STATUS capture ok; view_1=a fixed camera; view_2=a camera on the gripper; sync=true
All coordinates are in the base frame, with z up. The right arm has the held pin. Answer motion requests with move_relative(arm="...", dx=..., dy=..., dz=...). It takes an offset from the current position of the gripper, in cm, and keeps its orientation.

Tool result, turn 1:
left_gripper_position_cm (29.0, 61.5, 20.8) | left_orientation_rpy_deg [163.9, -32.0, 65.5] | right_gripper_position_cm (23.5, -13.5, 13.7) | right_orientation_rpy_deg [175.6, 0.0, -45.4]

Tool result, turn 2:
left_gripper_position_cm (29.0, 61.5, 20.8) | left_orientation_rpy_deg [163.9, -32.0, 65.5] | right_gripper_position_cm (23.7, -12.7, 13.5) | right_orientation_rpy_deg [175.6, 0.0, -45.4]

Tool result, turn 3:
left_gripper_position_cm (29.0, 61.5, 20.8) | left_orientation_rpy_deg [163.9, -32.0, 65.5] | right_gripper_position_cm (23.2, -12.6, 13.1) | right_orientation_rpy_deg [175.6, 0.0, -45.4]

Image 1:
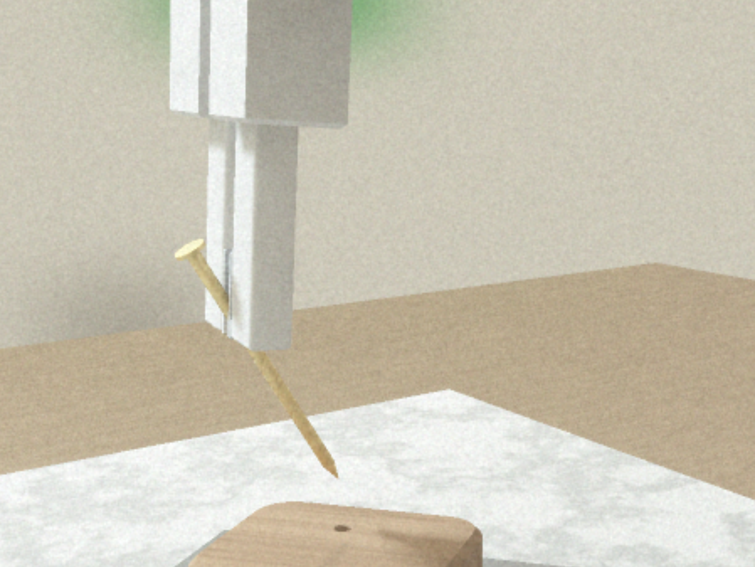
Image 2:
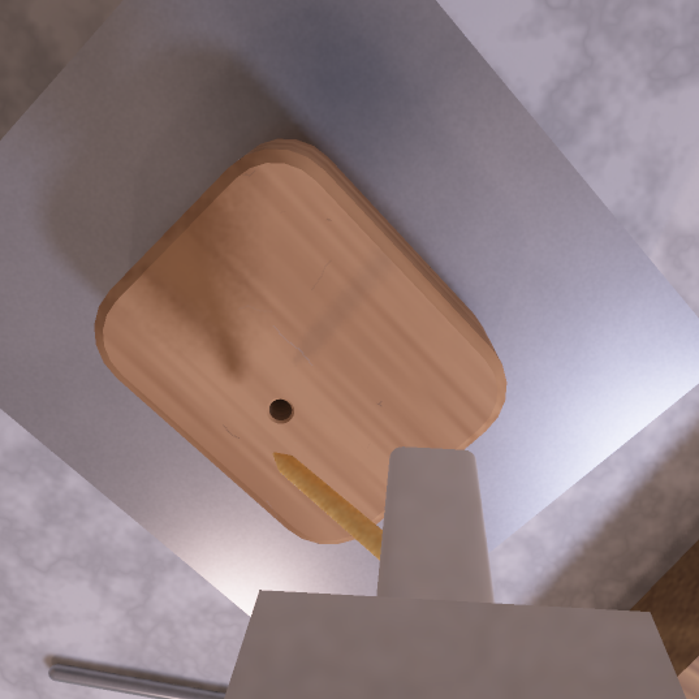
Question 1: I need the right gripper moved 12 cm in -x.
move_relative(arm="right", dx=-12.0, dy=0.0, dz=0.0)

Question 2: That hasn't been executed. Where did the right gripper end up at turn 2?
(23.7, -12.7, 13.5)
